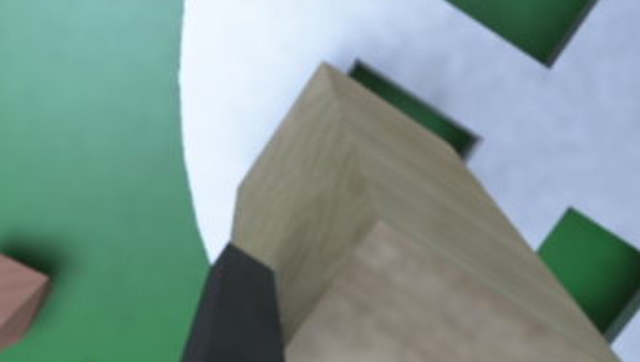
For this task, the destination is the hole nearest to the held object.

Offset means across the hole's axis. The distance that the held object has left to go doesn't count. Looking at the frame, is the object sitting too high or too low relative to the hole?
Too high
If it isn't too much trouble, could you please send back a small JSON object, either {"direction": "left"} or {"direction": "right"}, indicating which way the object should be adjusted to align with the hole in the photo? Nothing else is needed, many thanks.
{"direction": "right"}
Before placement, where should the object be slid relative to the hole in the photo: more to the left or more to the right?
It should be slid more to the right.
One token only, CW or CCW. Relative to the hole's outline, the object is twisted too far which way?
CW
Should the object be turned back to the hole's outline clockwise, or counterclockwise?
counterclockwise
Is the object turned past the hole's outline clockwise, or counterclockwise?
clockwise
